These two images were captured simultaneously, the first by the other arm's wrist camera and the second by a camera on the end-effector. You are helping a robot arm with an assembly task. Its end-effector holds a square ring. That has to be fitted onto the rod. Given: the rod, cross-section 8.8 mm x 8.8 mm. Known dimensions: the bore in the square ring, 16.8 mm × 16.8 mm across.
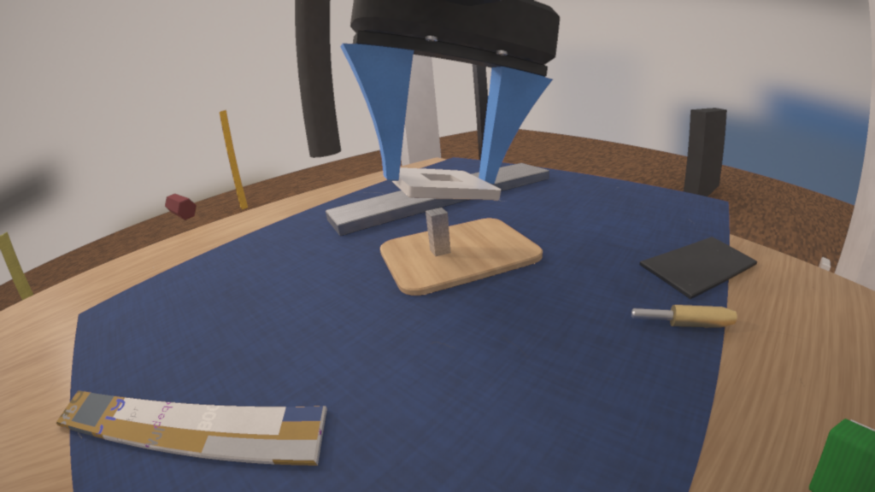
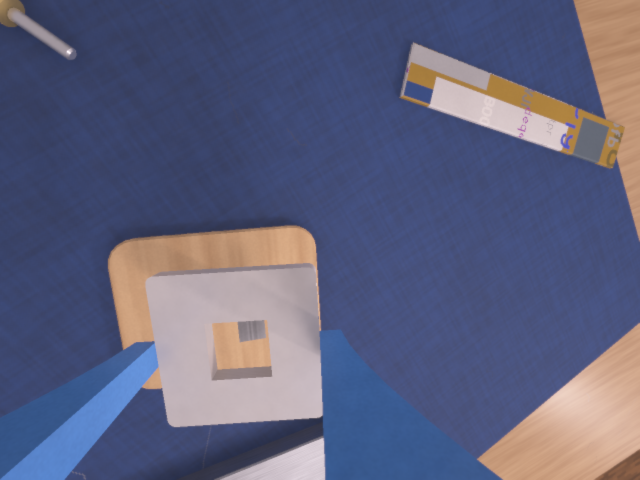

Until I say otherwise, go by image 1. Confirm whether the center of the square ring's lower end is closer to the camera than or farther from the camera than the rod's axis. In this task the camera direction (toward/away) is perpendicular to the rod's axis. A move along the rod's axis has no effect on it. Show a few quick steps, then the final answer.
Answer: Image 1: leading end at (440, 187), rod at (436, 211)
Image 2: leading end at (243, 341), rod at (251, 328)
Let g be the gap along the axis, d the offset away from image 1's camera, and s the offset to the right in image 1
s ≈ 2.9 mm
In image 1 it looks 11.9 mm out along the axis: 0.94 g + 0.35 d = 11.9
In image 2 it looks 3.4 mm out along the axis: 0.43 g + 0.88 d - 0.22 s = 3.4
Solving: g = 13.4 mm, d = -2.0 mm
Final answer: closer

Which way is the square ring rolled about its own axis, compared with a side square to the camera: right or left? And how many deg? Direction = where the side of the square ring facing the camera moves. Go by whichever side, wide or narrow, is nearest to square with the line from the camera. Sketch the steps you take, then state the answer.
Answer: Across its leading end, its midline runs from (396, 185) to (480, 188)
Square to the camera, that would run from (395, 182) to (484, 192)
So it's rolled about 22° right
Final answer: 22° right

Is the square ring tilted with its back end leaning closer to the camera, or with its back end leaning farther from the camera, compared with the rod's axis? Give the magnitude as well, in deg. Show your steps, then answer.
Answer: If it were straight, the square ring would be seen about 74° from end-on
It's seen about 78° from end-on
Its back end leans 78 - 74 = 4° farther from the camera, so its leading end points closer to the camera
Final answer: 4° farther

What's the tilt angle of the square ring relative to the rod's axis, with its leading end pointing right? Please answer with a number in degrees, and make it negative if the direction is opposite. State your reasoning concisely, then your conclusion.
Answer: Leading end at (440, 187)
10 mm back along its center line: (442, 167)
If it were straight, that would be at (438, 167)
The difference has a component of 4.2 px right
At about 2.07 px/mm, that's 4.2 / 2.07 = 2.0 mm
Its back end leans asin(2.0 / 10) = 12° that way, so its leading end points left
Final answer: -12

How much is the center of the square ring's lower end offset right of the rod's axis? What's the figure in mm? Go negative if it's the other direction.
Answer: 2.9

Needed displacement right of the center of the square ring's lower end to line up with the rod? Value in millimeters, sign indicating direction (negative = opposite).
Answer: -2.9
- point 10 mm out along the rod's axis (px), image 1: (434, 193)
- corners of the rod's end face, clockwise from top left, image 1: (425, 211), (441, 207), (447, 212), (431, 216)
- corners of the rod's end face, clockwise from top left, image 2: (236, 317), (263, 313), (266, 337), (239, 342)
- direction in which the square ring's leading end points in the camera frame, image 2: [-0.02, -0.17, 0.99]
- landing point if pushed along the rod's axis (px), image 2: (244, 321)
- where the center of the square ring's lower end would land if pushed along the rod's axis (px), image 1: (442, 212)
